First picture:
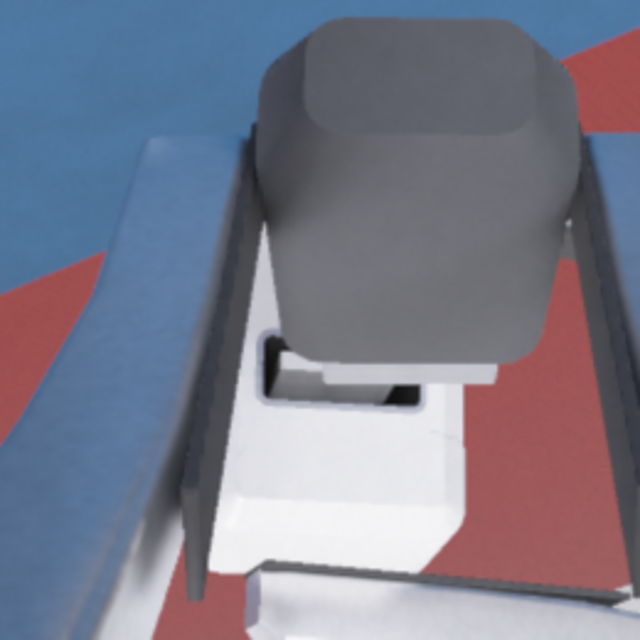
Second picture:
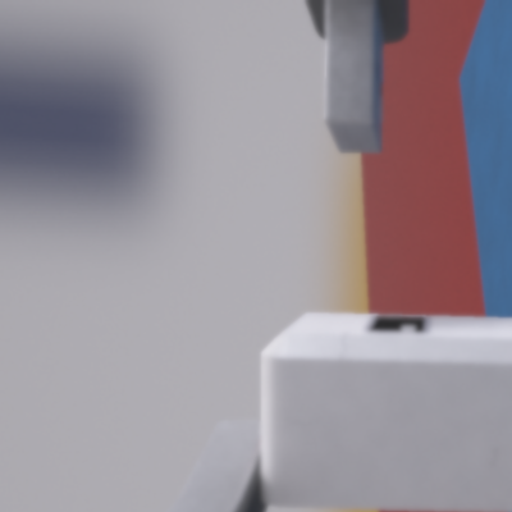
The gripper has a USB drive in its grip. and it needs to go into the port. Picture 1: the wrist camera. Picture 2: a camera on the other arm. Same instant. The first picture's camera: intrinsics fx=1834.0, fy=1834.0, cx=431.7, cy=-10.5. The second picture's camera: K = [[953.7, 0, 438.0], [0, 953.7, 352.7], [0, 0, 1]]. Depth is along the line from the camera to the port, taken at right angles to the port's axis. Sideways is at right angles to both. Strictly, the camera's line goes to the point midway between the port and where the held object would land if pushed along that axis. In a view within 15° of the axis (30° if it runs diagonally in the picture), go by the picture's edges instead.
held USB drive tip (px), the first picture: (409, 354)
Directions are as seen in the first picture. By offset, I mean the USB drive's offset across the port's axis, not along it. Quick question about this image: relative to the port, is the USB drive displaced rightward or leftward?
It's displaced rightward.
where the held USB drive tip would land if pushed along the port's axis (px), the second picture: (352, 325)
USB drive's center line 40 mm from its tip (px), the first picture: (418, 106)
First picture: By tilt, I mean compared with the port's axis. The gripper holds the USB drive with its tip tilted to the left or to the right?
The tip is tilted to the right.
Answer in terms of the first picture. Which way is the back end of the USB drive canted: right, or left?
It's canted left.
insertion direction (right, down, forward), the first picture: [-0.20, 0.49, 0.85]
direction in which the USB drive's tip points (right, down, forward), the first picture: [-0.02, 0.49, 0.87]
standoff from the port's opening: 18 mm
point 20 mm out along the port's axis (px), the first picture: (387, 282)
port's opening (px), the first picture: (342, 371)
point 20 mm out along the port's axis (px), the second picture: (402, 121)
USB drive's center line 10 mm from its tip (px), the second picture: (356, 35)
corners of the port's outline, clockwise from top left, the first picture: (263, 334), (420, 344), (420, 408), (261, 399)
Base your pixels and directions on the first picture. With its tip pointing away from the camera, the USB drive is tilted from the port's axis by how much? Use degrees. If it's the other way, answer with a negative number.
5
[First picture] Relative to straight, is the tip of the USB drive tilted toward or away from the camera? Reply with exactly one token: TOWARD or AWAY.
AWAY
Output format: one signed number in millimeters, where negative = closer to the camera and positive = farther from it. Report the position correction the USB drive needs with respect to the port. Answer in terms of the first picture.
3
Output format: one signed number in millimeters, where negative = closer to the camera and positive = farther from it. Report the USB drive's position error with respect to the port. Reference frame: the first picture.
-3
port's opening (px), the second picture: (398, 324)
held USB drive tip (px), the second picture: (354, 138)
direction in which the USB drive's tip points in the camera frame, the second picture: [-0.02, 1.00, -0.03]
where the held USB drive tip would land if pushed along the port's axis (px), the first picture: (365, 428)
